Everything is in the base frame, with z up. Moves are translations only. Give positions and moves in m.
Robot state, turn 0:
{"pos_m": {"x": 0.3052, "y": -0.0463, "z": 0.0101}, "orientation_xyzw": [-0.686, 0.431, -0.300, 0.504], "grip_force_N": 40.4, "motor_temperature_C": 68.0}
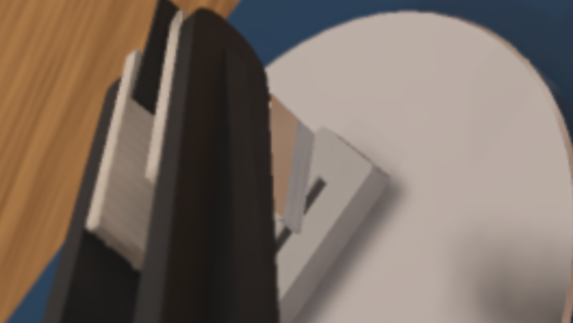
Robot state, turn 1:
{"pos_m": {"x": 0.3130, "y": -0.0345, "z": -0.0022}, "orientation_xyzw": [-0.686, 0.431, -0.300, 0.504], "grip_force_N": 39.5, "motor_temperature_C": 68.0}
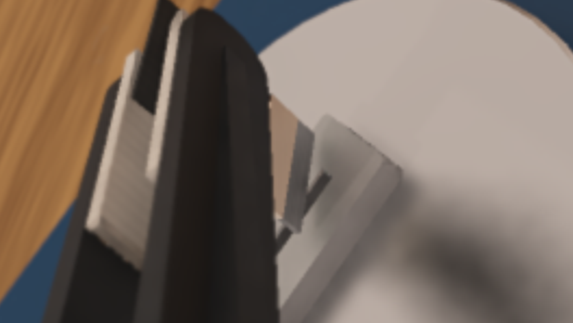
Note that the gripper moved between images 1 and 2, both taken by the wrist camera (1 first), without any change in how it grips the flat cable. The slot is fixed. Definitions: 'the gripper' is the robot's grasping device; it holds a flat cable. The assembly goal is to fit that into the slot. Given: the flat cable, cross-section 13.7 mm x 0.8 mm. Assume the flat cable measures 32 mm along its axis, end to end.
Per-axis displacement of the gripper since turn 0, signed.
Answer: {"x": 0.0078, "y": 0.0118, "z": -0.0123}
